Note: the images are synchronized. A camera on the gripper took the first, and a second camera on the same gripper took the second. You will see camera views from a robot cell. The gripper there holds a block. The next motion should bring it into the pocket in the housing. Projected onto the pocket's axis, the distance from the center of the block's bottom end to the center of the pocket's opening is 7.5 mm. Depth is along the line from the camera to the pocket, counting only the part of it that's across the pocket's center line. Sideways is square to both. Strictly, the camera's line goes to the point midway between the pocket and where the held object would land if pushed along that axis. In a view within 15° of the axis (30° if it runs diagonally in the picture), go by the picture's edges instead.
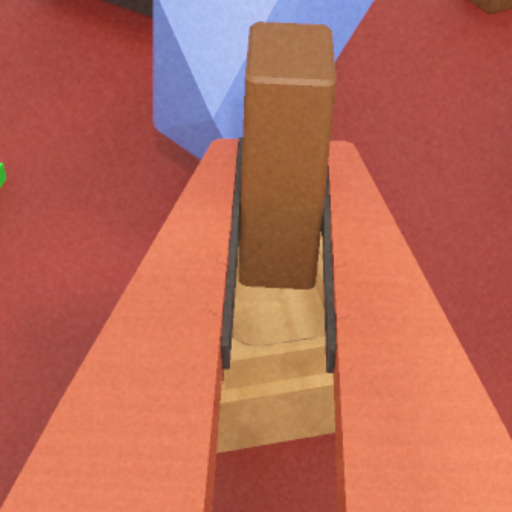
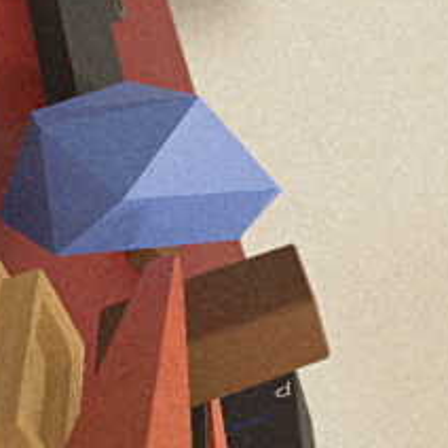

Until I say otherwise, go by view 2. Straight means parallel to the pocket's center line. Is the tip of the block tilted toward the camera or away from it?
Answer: toward
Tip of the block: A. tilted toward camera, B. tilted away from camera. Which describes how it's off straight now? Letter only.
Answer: A
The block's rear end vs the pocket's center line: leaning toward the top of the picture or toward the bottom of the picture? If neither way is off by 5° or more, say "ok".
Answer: ok
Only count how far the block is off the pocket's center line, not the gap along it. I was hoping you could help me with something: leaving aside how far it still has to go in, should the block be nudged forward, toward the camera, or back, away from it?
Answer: back
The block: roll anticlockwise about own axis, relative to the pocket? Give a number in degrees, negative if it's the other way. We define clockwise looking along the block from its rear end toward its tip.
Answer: -13.5
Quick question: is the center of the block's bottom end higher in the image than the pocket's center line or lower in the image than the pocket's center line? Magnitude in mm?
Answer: lower, 1.0 mm
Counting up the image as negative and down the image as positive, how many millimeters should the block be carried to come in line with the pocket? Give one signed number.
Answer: -1.0 mm
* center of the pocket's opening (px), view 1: (274, 284)
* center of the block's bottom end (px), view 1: (277, 253)
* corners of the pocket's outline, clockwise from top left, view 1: (215, 245), (307, 232), (340, 327), (237, 343)
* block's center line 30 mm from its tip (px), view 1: (290, 58)
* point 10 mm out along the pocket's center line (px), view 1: (275, 233)
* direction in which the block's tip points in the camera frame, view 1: [-0.02, 0.82, 0.56]
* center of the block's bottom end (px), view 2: (106, 368)
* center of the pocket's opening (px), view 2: (57, 377)
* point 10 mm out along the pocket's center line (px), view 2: (123, 355)
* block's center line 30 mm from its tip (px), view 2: (304, 299)
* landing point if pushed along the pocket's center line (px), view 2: (56, 385)
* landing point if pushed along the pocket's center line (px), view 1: (276, 290)
